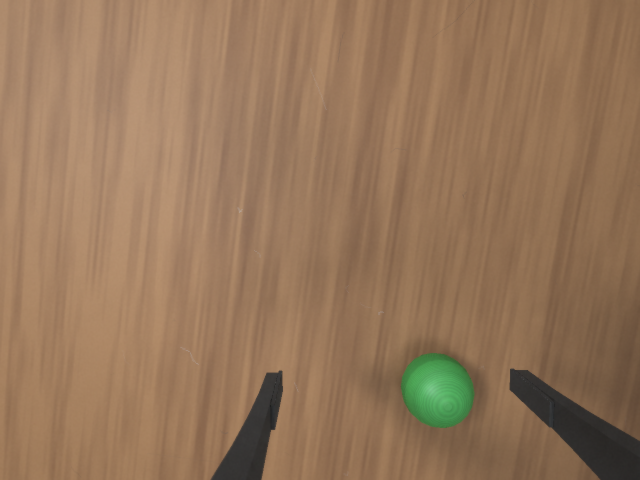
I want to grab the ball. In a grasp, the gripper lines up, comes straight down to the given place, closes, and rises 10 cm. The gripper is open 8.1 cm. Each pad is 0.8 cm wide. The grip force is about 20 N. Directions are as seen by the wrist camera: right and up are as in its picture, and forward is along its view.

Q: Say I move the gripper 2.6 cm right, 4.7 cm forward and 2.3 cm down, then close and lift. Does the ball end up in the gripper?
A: Yes.
